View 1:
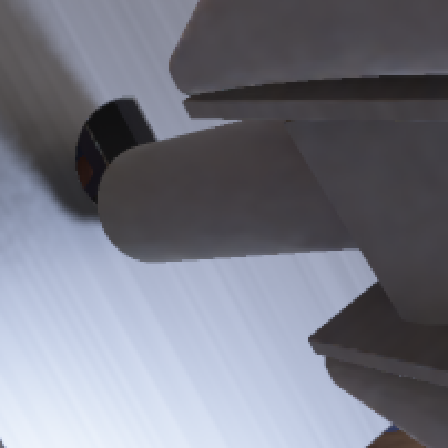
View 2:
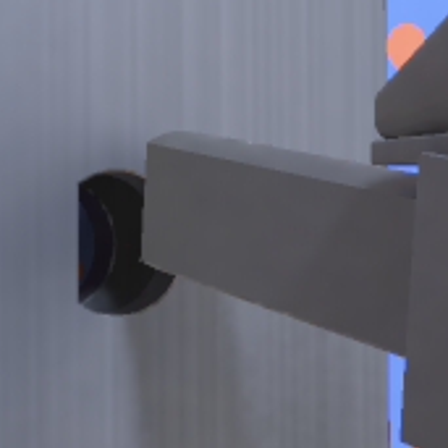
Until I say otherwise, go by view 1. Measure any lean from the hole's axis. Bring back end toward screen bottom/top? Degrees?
Toward screen bottom, 7°
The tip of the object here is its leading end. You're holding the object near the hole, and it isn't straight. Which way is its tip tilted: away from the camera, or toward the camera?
away
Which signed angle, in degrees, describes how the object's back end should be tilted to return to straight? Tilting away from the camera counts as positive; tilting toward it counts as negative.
+5°
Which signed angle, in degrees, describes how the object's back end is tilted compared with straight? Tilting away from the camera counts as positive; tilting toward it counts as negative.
-5°
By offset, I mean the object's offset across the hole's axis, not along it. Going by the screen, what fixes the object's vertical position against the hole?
Bring it higher
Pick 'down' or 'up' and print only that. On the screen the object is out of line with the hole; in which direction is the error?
down
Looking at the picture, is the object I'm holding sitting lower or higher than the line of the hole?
lower
